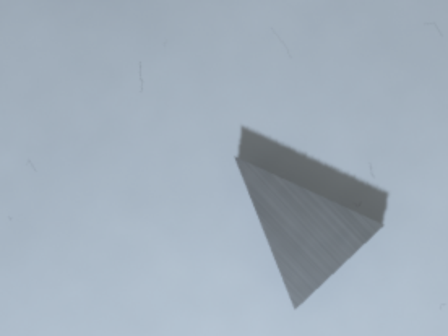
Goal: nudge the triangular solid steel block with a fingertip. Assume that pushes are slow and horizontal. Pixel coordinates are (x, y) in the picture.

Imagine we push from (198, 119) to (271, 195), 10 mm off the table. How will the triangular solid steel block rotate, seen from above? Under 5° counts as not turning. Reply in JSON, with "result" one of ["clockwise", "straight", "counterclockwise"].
{"result": "straight"}
